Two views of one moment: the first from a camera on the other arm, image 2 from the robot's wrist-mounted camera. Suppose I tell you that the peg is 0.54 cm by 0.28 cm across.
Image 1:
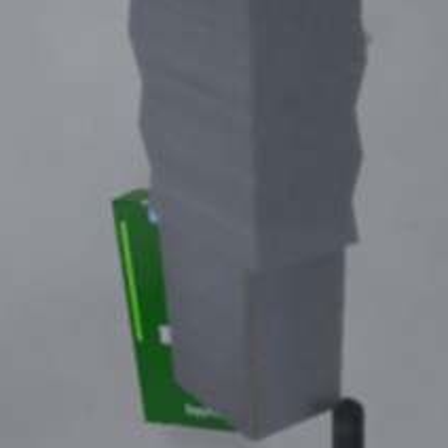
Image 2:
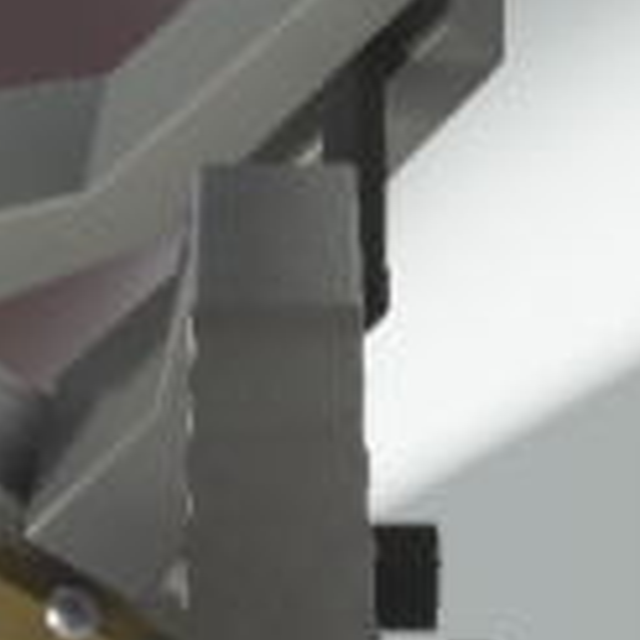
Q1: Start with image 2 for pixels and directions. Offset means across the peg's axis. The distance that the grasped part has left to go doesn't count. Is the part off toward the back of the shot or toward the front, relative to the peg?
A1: Toward the front
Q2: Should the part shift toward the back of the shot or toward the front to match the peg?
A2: Toward the back
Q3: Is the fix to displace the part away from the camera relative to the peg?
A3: Yes
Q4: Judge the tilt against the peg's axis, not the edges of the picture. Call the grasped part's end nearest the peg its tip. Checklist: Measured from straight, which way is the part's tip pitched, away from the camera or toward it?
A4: The tip is pitched 2° toward the camera.
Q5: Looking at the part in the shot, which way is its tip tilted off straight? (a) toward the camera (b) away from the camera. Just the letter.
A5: a
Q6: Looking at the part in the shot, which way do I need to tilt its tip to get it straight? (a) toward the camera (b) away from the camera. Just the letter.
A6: b
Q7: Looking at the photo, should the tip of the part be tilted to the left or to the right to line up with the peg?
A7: To the right.
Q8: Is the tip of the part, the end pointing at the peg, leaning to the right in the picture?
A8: No
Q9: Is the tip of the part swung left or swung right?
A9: It's swung left.
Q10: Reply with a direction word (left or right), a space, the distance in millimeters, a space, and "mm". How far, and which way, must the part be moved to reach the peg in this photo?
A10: right 4.9 mm
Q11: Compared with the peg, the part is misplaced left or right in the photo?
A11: Left
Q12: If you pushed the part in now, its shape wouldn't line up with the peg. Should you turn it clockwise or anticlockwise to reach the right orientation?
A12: Turn it clockwise.
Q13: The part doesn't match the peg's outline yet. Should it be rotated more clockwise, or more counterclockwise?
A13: It should be rotated more clockwise.
